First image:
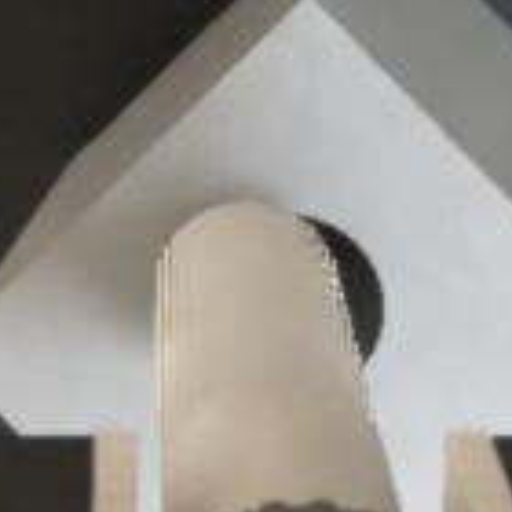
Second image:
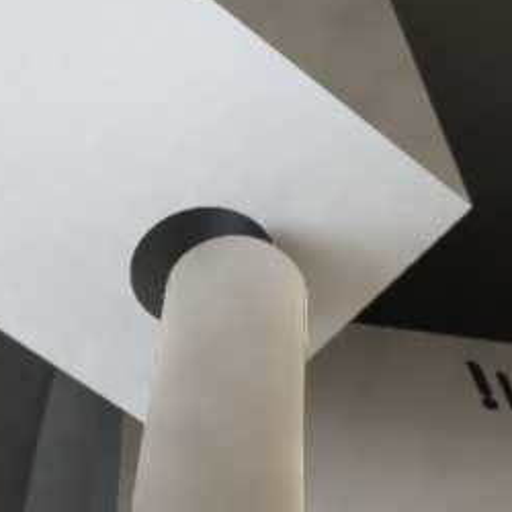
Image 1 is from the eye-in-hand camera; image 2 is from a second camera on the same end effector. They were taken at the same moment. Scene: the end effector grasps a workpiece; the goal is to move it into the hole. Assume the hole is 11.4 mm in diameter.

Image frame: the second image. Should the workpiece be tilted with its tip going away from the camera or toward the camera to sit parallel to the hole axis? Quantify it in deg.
1° toward

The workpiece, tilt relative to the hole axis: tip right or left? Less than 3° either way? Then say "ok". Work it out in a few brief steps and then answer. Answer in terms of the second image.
Tip at [236, 288]
20 mm back along its center line: [220, 471]
If it were straight, that would be at [263, 470]
The difference has a component of 42.7 px left
At about 15.3 px/mm, that's 42.7 / 15.3 = 2.8 mm
Its back end leans asin(2.8 / 20) = 8° that way, so its tip points right
Answer: right

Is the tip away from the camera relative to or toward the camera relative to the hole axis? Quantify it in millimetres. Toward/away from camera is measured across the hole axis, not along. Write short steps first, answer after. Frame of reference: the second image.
The second image: tip at [236, 288], hole at [204, 269]
The first image: tip at [245, 287], hole at [287, 308]
Let g be the gap along the axis, d the offset away from the second image's camera, and s the offset to the right in the second image
s ≈ 2.3 mm
In the second image it looks 1.8 mm out along the axis: 0.58 g + 0.82 d - 0.01 s = 1.8
In the first image it looks -0.5 mm out along the axis: 0.29 g - 0.9 d + 0.33 s = -0.5
Solving: g = 0.8 mm, d = 1.7 mm
Answer: 1.7 mm away
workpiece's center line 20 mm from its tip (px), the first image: [261, 393]
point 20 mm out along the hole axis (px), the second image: [225, 448]
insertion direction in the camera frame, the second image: [-0.14, -0.39, 0.91]
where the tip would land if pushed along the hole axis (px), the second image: [235, 282]
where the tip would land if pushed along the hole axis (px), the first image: [246, 283]
